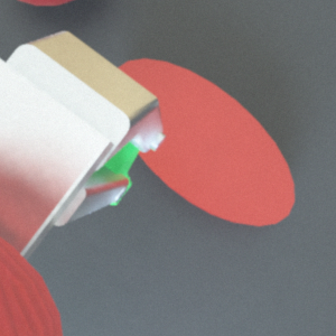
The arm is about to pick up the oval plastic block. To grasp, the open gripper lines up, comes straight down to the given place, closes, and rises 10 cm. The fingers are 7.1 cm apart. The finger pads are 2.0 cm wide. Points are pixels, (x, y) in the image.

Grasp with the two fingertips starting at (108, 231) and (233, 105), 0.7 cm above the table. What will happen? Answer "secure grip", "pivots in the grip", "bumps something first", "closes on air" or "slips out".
secure grip
